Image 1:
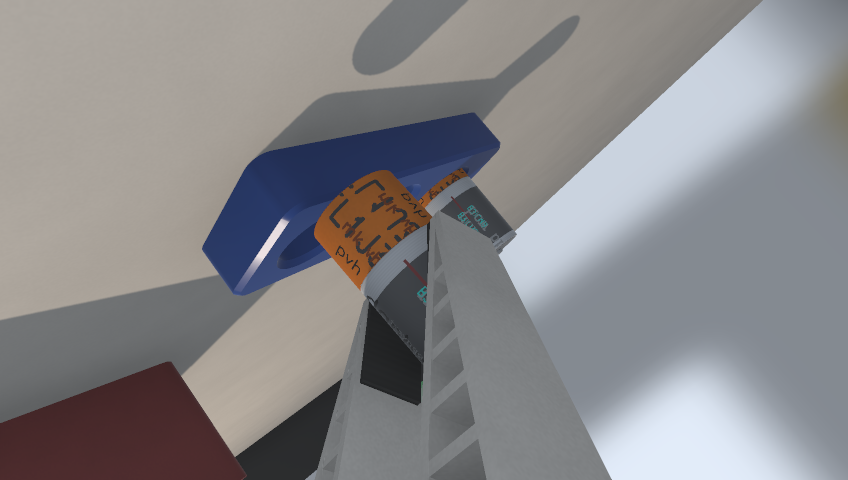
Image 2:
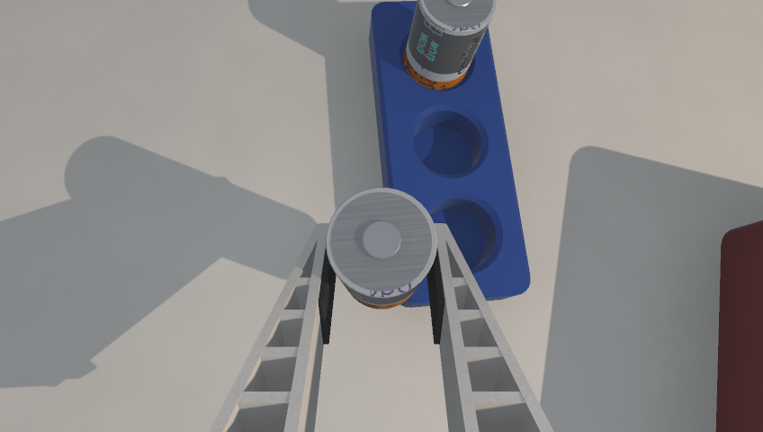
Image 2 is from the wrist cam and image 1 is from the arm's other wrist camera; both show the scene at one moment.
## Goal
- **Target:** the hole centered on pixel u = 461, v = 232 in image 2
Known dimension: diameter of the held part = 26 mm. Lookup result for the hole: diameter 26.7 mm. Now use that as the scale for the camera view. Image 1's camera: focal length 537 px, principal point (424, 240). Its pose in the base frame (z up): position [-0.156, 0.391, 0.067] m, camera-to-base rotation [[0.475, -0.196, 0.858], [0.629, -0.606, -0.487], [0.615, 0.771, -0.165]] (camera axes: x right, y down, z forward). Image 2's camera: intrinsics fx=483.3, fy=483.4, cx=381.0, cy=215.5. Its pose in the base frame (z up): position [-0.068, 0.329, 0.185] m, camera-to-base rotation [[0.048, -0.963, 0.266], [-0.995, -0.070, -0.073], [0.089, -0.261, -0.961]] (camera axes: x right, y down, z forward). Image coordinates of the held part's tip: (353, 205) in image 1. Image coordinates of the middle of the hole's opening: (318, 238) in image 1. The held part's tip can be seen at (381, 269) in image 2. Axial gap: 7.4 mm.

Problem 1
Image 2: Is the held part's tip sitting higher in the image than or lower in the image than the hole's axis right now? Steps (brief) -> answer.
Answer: Tip at (381, 269), hole at (461, 232)
Gap along the axis ≈ 7.4 mm
Pushed straight in, it lands at (379, 272)
Its miss has a component of 42.0 px toward the bottom of the picture
Scale that way ≈ 2.79 px/mm
Offset = 42.0 / 2.79 = 15.1 mm
Answer: lower

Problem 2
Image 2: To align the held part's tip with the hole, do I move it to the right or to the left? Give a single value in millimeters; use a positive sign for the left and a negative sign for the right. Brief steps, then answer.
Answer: Tip at (381, 269), hole at (461, 232)
Gap along the axis ≈ 7.4 mm
Pushed straight in, it lands at (379, 272)
Its miss has a component of 82.9 px to the left
Scale that way ≈ 2.8 px/mm
Offset = 82.9 / 2.8 = 29.6 mm
Answer: -29.6

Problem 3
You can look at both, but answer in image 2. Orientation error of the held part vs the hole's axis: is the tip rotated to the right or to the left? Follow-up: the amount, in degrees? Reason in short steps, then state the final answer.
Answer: Tip at (381, 269)
50 mm back along its center line: (381, 240)
If it were straight, that would be at (400, 236)
The difference has a component of 19.1 px to the left
At about 4.28 px/mm, that's 19.1 / 4.28 = 4.5 mm
Its rear end leans asin(4.5 / 50) = 5° that way, so its tip points to the right
Answer: right, 5 degrees

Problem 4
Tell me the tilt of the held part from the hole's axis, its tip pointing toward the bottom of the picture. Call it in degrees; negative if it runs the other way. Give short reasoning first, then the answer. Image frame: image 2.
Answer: Tip at (381, 269)
50 mm back along its center line: (381, 240)
If it were straight, that would be at (400, 236)
The difference has a component of 4.2 px toward the bottom of the picture
At about 4.21 px/mm, that's 4.2 / 4.21 = 1.0 mm
Its rear end leans asin(1.0 / 50) = 1° that way, so its tip points toward the top of the picture
Answer: -1
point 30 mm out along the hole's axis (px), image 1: (375, 314)
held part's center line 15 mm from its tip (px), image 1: (390, 247)
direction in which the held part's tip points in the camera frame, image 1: [-0.66, -0.72, 0.23]
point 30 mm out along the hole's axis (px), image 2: (486, 209)
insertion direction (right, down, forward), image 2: [-0.09, 0.26, 0.96]
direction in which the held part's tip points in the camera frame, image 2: [0.00, 0.24, 0.97]
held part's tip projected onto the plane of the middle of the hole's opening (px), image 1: (337, 184)
